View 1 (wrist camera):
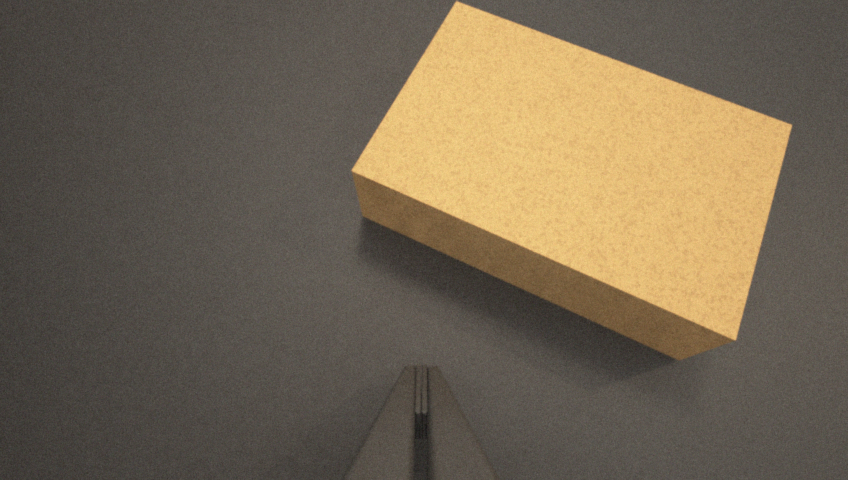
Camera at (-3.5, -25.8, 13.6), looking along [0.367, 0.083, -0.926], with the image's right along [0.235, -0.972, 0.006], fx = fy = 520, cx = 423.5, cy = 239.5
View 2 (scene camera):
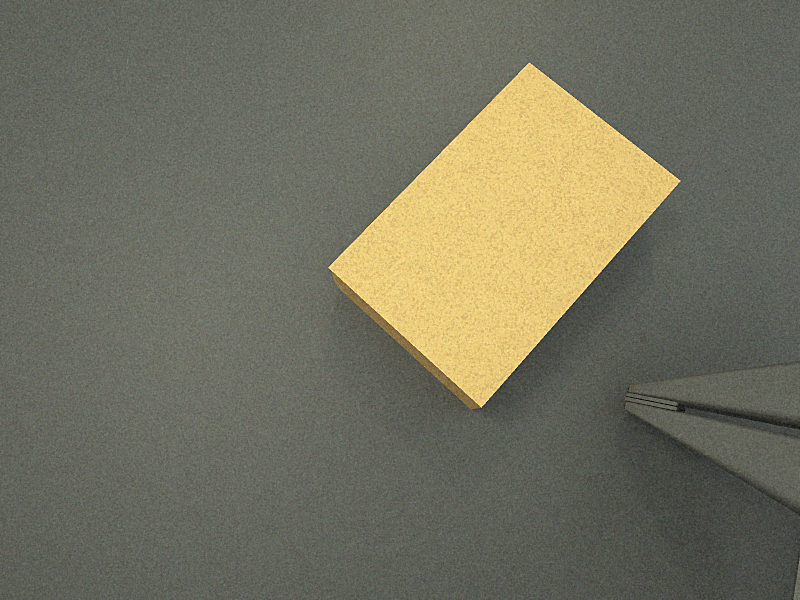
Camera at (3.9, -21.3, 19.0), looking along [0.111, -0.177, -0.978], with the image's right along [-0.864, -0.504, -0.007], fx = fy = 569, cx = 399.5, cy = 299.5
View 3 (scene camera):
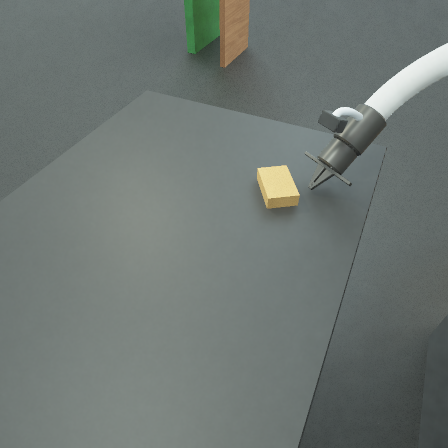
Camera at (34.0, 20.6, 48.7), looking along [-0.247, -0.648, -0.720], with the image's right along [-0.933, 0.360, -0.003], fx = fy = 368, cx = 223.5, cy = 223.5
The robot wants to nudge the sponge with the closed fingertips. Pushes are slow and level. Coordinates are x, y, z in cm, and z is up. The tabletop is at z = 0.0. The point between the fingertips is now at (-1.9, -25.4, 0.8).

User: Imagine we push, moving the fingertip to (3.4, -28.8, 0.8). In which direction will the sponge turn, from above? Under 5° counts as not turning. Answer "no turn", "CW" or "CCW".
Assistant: CCW

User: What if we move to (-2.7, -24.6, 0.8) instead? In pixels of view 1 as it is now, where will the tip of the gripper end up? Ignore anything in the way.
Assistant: (380, 403)
